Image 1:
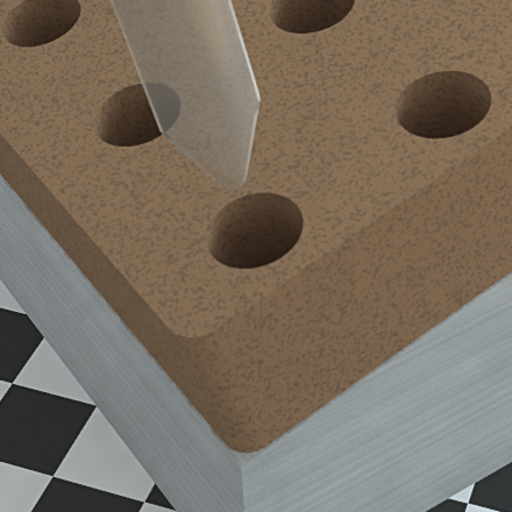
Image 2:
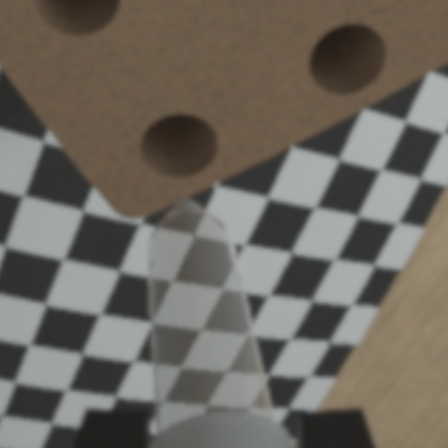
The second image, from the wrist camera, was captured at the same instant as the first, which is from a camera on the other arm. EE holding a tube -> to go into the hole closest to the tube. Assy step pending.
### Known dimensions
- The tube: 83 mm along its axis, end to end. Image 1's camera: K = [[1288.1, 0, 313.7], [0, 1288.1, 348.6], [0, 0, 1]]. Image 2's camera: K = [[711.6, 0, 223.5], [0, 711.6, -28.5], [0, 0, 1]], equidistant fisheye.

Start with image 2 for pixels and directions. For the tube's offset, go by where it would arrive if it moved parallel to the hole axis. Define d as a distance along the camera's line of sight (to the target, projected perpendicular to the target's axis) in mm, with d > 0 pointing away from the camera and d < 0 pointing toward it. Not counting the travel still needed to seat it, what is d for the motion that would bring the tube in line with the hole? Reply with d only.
-5
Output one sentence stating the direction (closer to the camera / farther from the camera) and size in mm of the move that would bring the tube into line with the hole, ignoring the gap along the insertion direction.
Move it 5 mm closer to the camera.
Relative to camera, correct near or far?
Near
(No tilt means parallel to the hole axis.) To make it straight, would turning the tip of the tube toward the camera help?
Yes
